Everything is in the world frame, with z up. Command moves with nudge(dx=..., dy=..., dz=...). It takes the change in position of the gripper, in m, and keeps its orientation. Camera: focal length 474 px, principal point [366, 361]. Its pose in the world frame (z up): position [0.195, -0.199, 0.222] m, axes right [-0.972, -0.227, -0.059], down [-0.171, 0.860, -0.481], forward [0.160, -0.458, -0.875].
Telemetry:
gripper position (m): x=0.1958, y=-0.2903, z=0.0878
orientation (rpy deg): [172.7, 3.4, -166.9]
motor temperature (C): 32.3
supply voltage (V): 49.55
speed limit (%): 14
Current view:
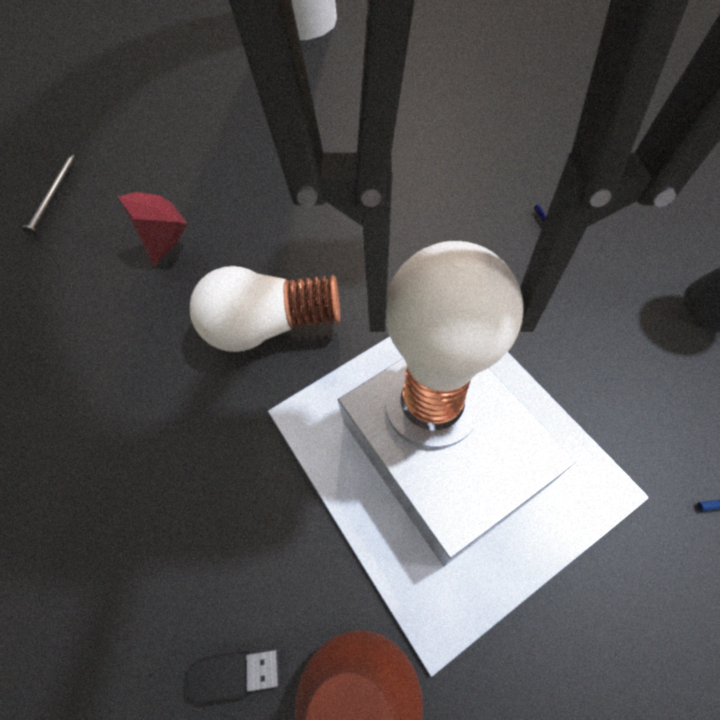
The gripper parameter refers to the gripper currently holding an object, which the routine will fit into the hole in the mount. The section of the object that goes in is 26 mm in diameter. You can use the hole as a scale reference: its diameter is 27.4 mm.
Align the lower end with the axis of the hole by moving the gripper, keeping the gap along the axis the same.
nudge(dx=0.0001, dy=0.0000, dz=0.0000)
